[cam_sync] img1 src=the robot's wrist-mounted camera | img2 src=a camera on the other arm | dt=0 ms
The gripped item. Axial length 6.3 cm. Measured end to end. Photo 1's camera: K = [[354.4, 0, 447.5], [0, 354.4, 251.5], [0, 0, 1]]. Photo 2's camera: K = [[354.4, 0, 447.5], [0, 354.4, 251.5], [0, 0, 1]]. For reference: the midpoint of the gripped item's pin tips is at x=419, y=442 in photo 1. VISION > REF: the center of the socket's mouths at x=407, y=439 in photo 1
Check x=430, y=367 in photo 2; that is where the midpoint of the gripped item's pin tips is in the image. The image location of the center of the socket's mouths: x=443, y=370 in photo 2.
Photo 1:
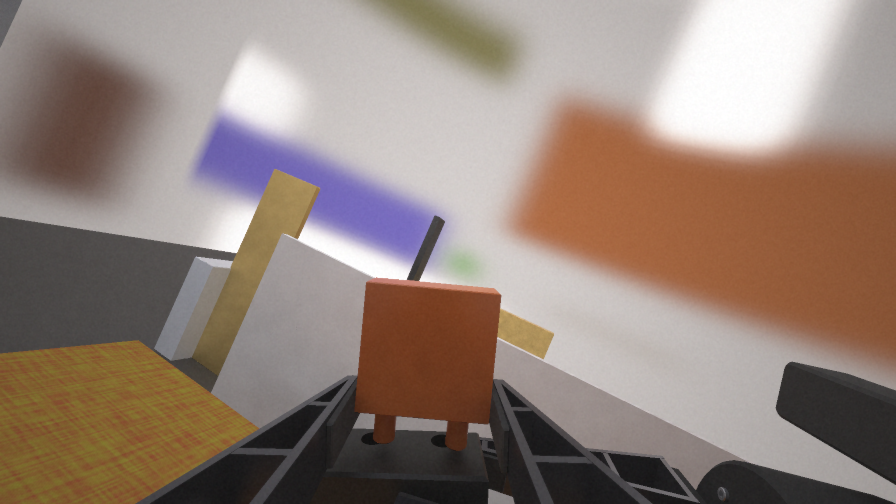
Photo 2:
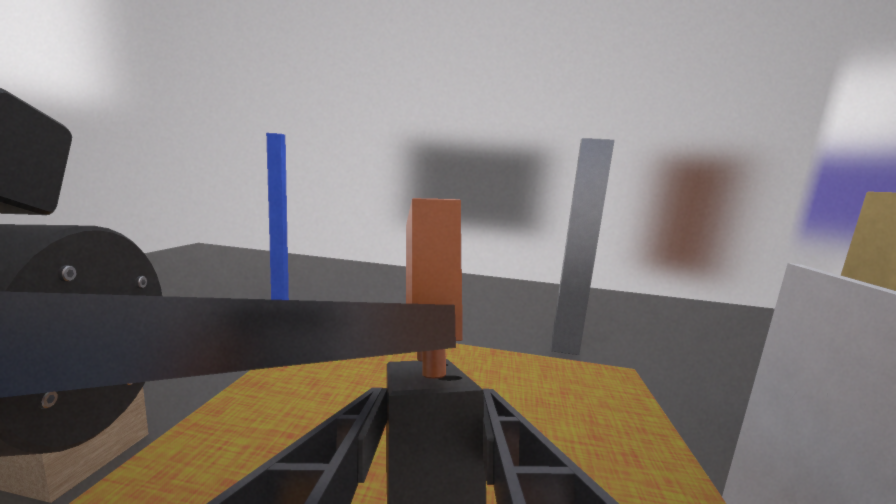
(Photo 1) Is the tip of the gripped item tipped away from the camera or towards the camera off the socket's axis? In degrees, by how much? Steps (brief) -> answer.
If it were straight, the gripped item would be seen about 60° from end-on
It's seen about 60° from end-on
Its tail end leans 60 - 60 = 0°
=> 0°
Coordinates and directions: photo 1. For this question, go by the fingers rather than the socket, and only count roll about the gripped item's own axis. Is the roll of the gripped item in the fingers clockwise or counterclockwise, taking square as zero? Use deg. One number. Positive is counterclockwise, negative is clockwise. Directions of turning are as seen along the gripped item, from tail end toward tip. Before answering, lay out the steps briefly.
Across its tip, its midline runs from x=373, y=437 to x=466, y=446
Square in the fingers, that would run from x=373, y=437 to x=466, y=446
So it's rolled about 0°
=> 0
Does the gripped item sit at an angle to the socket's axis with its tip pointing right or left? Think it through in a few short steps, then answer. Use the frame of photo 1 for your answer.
Tip at x=419, y=442
50 mm back along its center line: x=431, y=317
If it were straight, that would be at x=426, y=317
The difference has a component of 5.4 px right
At about 2.54 px/mm, that's 5.4 / 2.54 = 2.1 mm
Its tail end leans asin(2.1 / 50) = 2° that way, so its tip points left
=> left
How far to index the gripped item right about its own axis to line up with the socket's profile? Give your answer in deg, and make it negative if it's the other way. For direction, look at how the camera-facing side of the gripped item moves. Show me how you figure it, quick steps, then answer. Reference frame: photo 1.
Across its tip, its midline runs from x=373, y=437 to x=466, y=446
Matched to the socket, that would run from x=373, y=438 to x=466, y=445
So it's rolled about 1° left
=> 1
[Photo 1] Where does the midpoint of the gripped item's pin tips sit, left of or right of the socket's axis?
right
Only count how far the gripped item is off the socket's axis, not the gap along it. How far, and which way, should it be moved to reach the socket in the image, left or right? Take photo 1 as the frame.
4.9 mm left
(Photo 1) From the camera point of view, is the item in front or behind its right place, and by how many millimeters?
In front, 6.5 mm
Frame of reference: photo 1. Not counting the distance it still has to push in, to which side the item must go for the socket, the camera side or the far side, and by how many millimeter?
To the far side, 6.5 mm.
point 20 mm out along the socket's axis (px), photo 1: x=410, y=391
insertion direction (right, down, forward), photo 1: [-0.05, 1.00, 0.02]
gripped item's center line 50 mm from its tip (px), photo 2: x=429, y=243
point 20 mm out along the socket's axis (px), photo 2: x=442, y=322
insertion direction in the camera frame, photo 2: [0.02, 0.99, -0.14]
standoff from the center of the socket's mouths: 2.7 mm
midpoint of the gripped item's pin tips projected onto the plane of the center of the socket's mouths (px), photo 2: x=430, y=374
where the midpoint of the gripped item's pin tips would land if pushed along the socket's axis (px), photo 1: x=419, y=448
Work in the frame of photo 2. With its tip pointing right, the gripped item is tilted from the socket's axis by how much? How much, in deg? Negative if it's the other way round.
0
